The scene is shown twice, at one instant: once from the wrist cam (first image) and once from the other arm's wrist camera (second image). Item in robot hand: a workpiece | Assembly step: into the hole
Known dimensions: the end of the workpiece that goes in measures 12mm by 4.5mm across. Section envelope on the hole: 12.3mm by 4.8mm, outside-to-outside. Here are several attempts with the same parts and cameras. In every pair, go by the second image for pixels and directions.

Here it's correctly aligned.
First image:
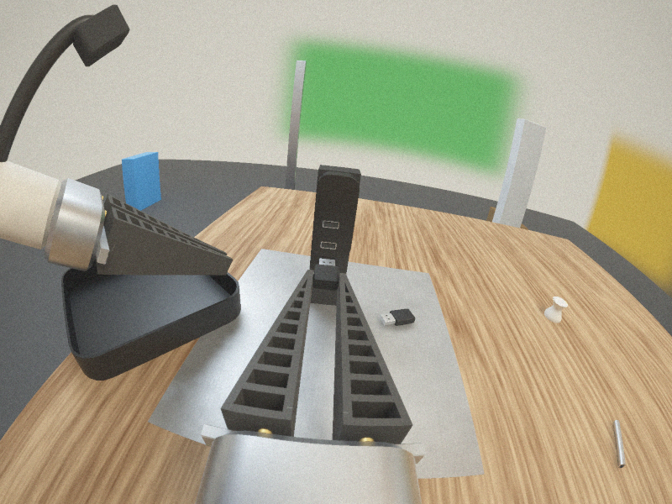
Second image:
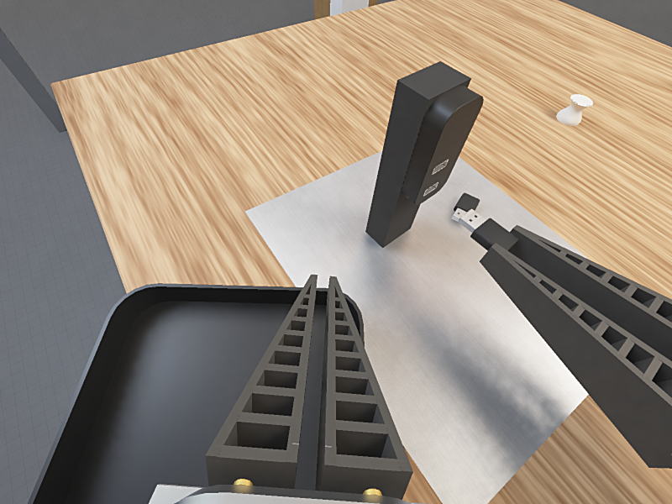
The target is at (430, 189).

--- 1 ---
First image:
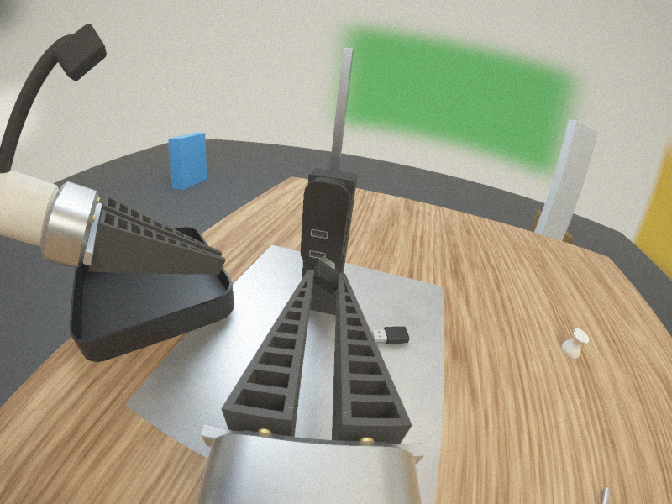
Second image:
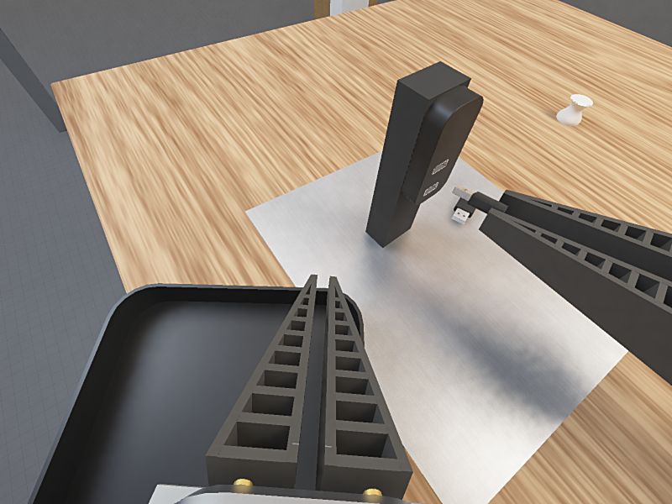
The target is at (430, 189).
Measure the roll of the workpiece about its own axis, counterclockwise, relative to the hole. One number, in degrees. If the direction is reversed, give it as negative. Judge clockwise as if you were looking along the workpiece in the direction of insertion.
-30.4
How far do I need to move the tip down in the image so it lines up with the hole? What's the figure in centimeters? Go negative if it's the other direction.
0.95
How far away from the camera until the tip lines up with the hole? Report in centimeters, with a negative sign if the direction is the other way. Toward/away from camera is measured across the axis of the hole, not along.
-0.54
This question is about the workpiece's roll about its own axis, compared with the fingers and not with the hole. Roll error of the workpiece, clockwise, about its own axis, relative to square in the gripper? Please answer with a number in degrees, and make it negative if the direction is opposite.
30.4
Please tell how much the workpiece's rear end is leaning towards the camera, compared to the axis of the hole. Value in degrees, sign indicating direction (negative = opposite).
-4.6
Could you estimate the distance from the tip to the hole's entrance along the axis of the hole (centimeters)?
1.17

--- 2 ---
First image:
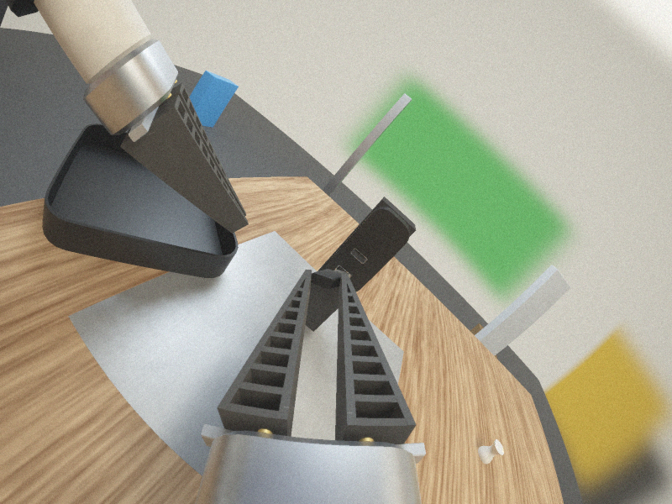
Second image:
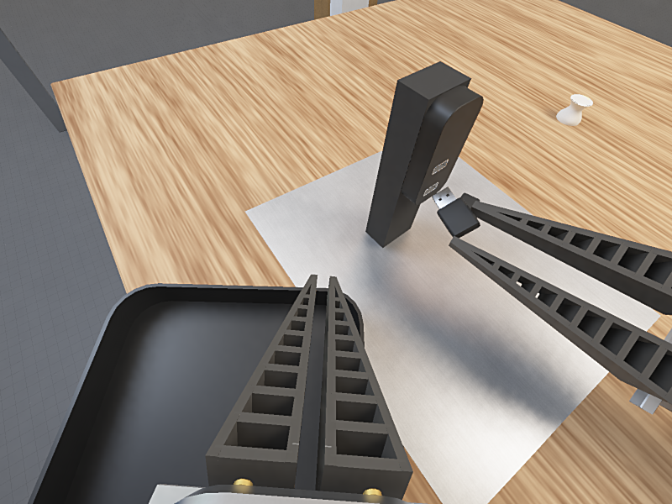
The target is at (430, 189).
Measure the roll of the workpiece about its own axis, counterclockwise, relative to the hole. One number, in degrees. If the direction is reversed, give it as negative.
32.0
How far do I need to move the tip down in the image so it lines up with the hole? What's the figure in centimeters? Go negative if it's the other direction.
0.17
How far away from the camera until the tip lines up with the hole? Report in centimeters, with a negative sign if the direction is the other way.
0.15
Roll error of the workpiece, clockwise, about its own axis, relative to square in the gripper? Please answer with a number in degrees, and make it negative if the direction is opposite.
5.1
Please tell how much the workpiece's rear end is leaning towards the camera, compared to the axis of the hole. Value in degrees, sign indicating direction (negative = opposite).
13.6
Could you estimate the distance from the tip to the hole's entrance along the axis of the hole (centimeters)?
0.72

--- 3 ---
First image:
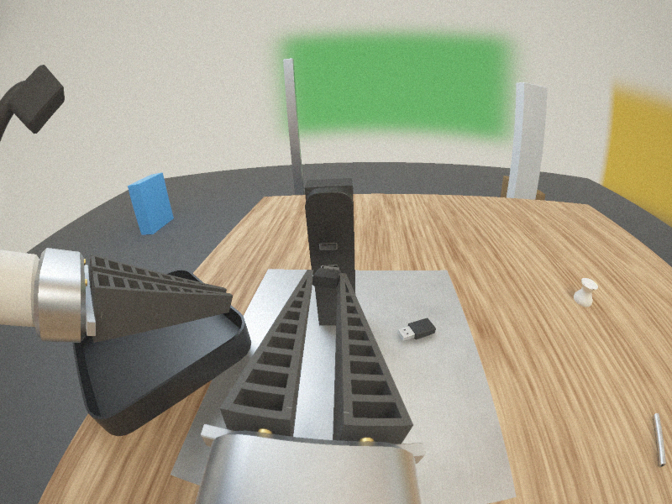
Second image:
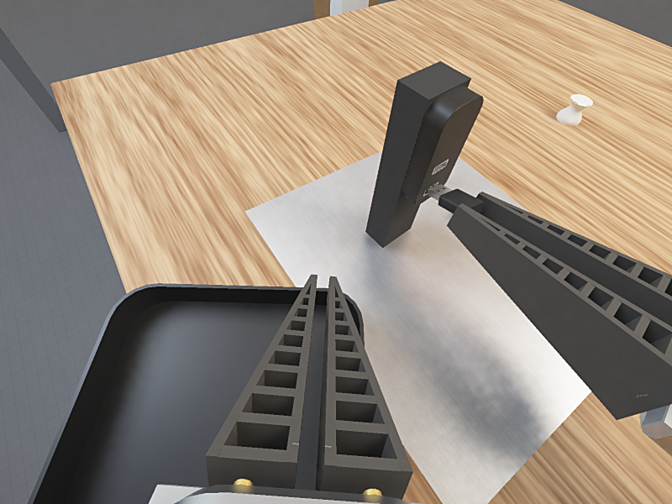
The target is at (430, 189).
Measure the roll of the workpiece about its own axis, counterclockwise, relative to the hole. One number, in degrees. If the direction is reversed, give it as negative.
-6.0
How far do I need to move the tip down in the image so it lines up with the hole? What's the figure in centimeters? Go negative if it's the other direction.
0.11
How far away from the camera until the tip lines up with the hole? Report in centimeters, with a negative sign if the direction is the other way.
-0.12
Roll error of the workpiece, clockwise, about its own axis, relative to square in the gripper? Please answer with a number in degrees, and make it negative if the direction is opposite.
-2.2
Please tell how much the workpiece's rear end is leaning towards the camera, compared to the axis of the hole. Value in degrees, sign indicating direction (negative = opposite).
16.8
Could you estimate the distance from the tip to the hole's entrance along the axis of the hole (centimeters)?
0.15

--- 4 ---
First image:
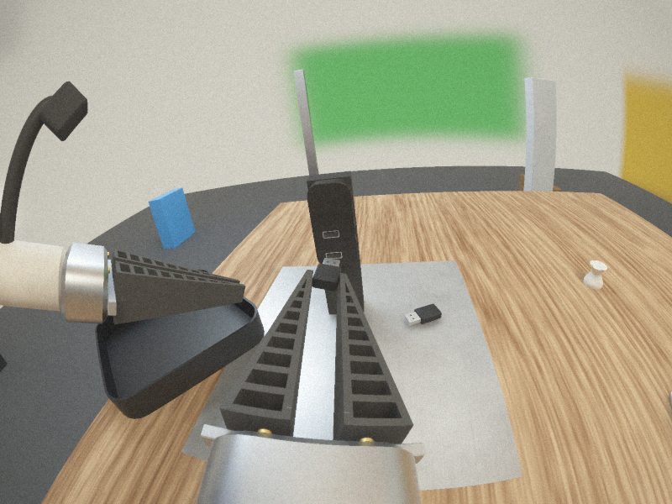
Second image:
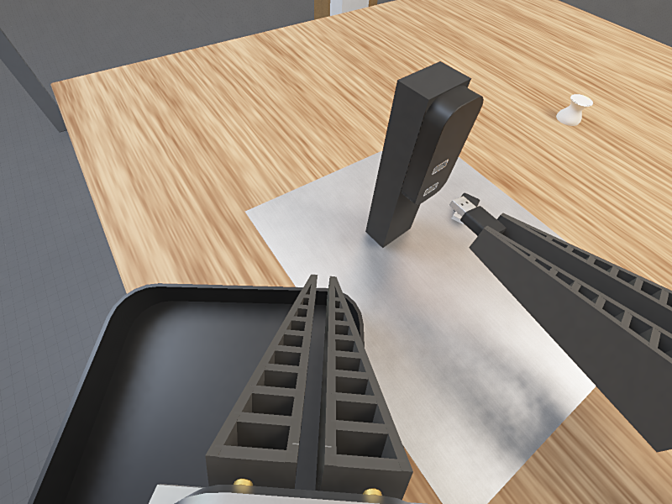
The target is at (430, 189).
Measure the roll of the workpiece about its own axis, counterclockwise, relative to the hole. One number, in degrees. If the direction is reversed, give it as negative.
-13.6
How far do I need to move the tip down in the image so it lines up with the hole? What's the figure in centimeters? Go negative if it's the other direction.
0.38
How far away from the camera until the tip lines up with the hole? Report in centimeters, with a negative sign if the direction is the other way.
0.32
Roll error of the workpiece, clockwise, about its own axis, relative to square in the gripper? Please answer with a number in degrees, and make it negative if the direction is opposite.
-0.1
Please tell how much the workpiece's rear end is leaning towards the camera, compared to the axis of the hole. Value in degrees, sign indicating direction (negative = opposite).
3.6
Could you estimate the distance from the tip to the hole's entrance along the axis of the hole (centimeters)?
1.91

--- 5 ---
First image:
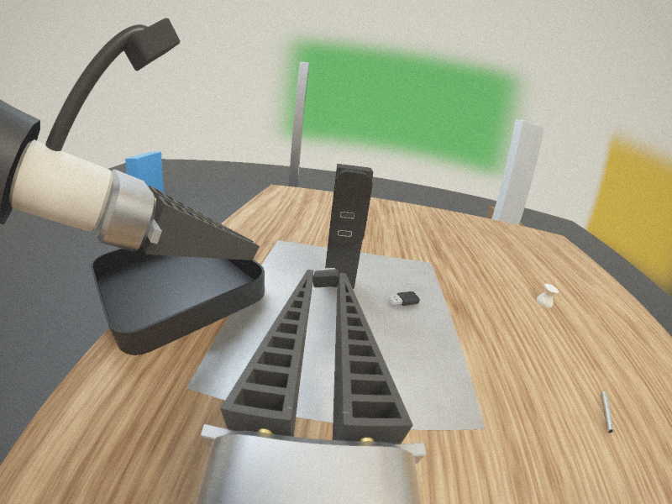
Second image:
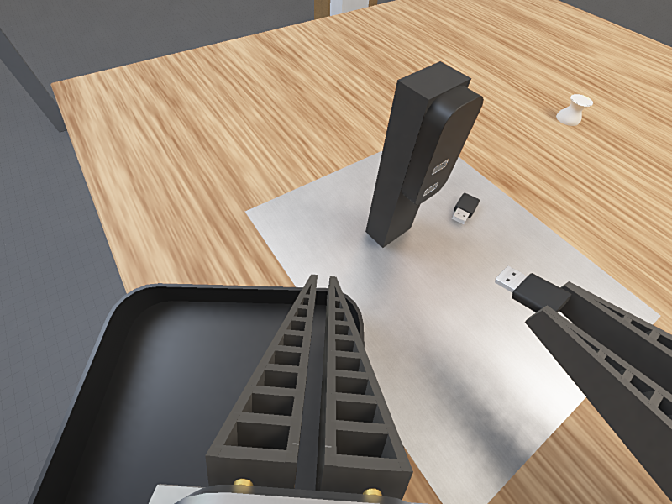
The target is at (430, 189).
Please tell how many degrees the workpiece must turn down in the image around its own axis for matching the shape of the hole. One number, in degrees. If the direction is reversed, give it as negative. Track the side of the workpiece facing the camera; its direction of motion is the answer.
-11.6
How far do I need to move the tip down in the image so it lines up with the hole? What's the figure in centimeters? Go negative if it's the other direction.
-1.36
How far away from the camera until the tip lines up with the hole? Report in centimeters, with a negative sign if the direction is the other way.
0.68
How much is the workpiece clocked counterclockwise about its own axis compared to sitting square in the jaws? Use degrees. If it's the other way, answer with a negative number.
11.3
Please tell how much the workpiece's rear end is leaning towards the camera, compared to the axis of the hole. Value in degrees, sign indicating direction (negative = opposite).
14.4
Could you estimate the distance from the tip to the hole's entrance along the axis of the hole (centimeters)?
6.91
